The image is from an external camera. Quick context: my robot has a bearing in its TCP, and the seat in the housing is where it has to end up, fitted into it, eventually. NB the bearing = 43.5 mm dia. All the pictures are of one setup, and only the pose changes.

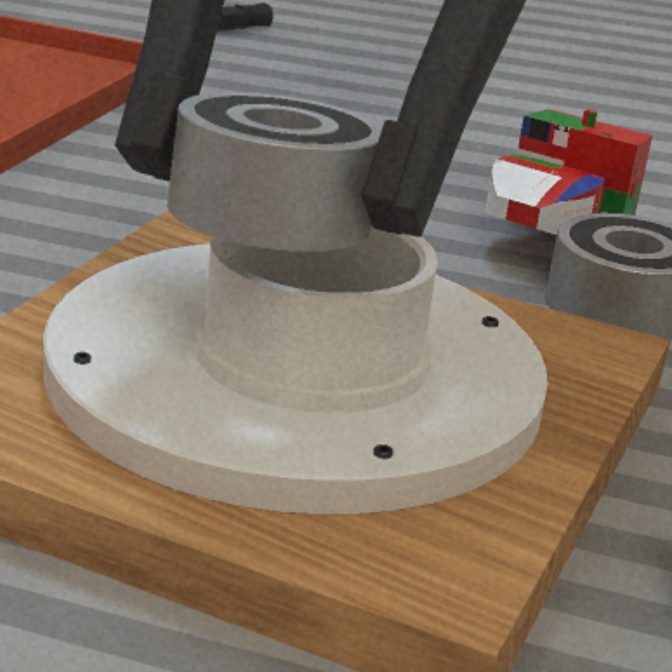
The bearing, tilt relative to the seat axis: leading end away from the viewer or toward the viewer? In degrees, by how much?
Toward, 5.2°
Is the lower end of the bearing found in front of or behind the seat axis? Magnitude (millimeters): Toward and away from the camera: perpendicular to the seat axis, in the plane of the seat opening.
In front, 13.9 mm
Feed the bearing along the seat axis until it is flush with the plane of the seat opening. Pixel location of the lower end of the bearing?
(263, 268)

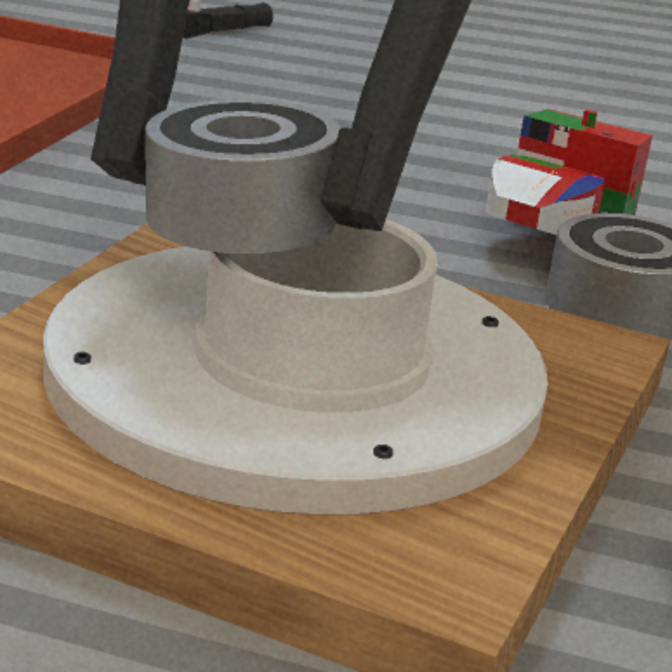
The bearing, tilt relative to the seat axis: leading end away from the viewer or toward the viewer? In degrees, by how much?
Toward, 1.1°
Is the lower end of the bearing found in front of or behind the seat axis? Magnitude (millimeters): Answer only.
Behind, 6.1 mm
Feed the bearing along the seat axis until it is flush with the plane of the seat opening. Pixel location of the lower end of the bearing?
(240, 230)
